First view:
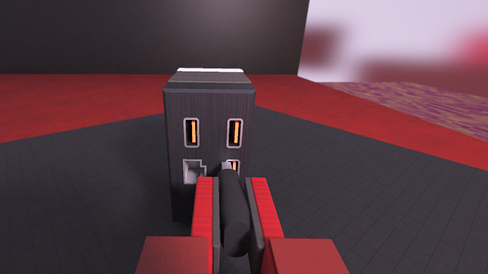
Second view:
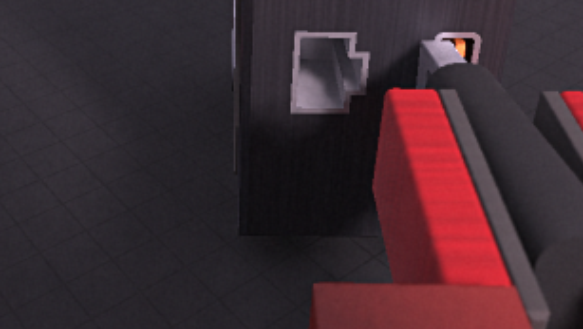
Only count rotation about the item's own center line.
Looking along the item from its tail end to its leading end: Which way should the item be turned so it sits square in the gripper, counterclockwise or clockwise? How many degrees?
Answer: 0°
